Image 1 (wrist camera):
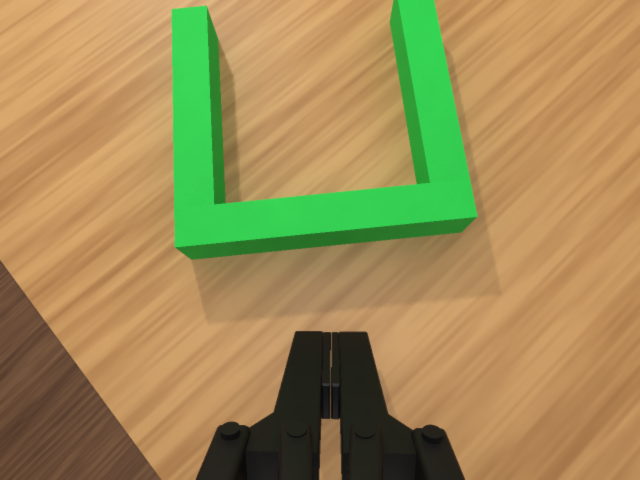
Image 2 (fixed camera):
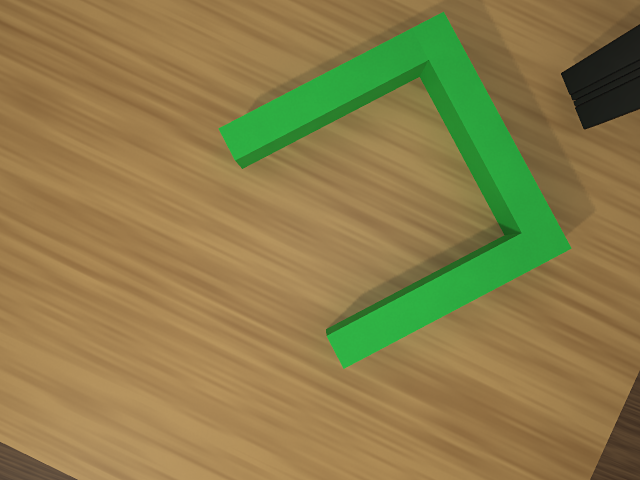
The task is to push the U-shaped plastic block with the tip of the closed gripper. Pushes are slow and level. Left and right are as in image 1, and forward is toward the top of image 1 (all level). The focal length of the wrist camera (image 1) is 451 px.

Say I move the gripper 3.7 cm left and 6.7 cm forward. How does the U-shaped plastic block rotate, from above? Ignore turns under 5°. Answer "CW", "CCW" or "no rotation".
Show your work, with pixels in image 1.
The push goes from [331, 346] to [233, 166].
In image 1, it goes mostly up.
The center of mass is at [316, 145].
The push's line passes left of the center of mass.
Pushing up, left of the center of mass, turns it clockwise.
Answer: CW

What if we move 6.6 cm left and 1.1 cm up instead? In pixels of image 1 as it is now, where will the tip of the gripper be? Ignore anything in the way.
[127, 345]

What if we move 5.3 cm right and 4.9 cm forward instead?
[473, 209]

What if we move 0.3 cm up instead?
[331, 346]
